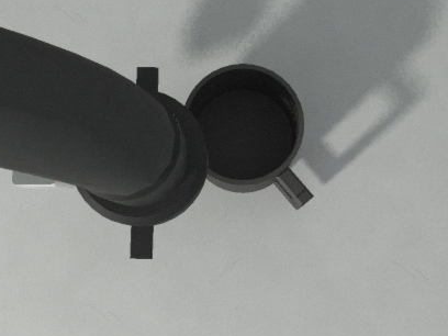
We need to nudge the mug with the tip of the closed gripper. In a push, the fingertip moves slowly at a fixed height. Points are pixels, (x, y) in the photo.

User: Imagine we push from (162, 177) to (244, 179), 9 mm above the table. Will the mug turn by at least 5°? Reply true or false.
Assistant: true
